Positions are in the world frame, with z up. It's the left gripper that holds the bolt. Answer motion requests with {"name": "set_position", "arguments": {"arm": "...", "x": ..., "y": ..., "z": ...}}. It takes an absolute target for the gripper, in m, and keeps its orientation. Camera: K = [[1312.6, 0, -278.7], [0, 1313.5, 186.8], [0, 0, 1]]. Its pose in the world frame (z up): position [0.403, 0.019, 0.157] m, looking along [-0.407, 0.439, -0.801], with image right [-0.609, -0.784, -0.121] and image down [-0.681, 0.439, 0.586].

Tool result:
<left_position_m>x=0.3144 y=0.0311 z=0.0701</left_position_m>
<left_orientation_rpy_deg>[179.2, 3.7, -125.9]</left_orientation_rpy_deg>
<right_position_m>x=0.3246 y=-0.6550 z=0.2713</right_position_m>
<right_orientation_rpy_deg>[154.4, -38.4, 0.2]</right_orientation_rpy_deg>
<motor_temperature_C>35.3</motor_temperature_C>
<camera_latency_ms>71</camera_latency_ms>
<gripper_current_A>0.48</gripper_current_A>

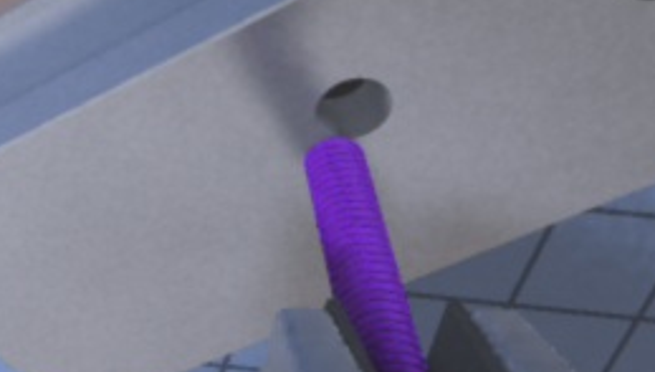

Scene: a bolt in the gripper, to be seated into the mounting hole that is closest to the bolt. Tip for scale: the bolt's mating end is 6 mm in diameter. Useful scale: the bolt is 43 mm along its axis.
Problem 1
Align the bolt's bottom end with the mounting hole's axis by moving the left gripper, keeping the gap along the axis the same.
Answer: {"name": "set_position", "arguments": {"arm": "left", "x": 0.3188, "y": 0.0271, "z": 0.0701}}
